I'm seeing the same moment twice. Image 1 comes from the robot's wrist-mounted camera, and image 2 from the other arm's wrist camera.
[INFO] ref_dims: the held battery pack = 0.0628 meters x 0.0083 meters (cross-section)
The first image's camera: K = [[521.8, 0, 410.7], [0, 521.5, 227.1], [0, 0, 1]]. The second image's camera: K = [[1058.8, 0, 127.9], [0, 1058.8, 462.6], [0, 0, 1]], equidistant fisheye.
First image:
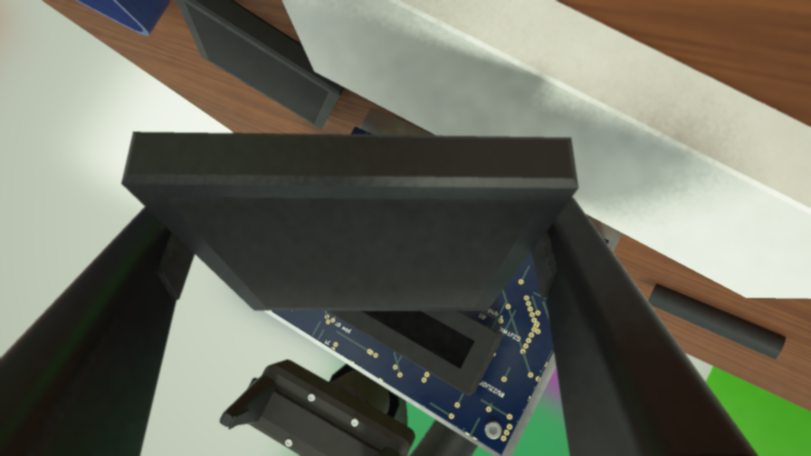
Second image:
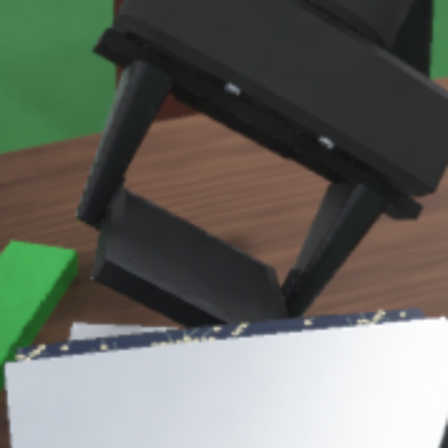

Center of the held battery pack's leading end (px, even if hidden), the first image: (371, 296)
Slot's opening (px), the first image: (377, 303)
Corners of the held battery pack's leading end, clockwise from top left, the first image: (261, 285), (481, 286), (482, 308), (259, 308)
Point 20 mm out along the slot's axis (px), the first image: (356, 295)
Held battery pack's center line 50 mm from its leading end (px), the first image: (363, 228)
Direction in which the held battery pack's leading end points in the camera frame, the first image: [-0.04, 0.38, 0.93]
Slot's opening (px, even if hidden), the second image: (197, 356)
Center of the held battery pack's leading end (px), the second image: (197, 319)
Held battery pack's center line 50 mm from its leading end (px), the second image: (193, 260)
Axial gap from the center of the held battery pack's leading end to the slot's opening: 18 mm
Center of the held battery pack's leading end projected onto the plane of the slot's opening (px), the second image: (211, 360)
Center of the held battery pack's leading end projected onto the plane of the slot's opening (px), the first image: (389, 303)

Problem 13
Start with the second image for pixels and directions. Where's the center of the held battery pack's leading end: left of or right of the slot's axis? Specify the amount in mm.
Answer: Right, 3 mm

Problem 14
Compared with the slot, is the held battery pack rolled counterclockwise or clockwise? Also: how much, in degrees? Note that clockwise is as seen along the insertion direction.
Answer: Counterclockwise, 31°

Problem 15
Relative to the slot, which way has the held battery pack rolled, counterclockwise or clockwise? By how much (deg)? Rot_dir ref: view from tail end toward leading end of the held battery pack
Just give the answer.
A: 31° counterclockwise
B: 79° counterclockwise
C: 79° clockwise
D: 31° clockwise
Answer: A

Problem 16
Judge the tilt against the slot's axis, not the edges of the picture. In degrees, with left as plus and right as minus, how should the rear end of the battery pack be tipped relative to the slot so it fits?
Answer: +5°

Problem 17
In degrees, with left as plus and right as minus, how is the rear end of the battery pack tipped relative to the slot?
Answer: -5°

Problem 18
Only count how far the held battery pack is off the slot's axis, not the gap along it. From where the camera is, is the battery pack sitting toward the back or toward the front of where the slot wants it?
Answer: back

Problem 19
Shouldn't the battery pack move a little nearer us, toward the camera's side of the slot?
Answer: Yes

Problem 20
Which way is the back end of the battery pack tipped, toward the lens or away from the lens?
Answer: Away from the lens
